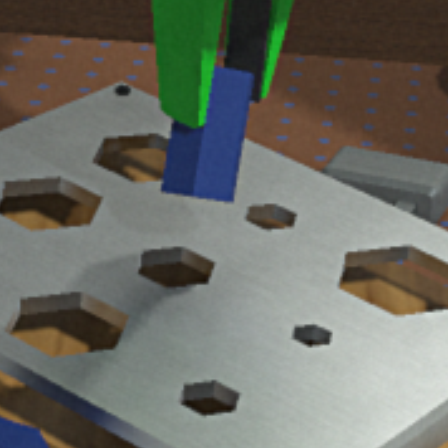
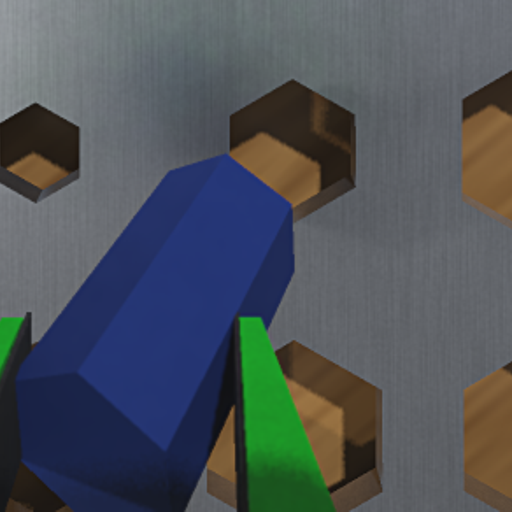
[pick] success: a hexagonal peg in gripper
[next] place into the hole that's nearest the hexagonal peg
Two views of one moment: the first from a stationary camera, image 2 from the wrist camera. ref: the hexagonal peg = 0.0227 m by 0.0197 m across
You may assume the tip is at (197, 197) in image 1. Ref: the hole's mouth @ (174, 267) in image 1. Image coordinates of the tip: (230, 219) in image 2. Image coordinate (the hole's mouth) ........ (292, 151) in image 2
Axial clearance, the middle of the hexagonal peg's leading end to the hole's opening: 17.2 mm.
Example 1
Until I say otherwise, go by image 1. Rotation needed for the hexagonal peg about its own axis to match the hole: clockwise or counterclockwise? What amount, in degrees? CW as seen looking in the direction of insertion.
0 deg
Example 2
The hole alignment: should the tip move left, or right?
Left
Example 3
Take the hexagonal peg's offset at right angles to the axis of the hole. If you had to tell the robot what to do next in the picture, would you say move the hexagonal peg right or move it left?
I'd say move it left.
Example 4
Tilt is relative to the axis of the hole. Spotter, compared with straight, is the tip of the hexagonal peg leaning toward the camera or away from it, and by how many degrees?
Toward the camera, 30°
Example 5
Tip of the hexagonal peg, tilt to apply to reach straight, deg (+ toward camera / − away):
-30°
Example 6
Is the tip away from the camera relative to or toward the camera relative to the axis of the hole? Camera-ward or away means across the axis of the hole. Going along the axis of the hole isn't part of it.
Away
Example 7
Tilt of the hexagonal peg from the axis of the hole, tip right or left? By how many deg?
Left, 3 deg
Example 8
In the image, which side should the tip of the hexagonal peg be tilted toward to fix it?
Right
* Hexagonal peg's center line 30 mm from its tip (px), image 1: (214, 93)
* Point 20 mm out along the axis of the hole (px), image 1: (181, 205)
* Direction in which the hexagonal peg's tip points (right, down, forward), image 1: [-0.15, 0.98, -0.11]
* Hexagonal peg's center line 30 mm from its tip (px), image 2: (123, 398)
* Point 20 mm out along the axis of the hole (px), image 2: (306, 206)
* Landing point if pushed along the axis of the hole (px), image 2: (228, 170)
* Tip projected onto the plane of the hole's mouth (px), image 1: (191, 249)
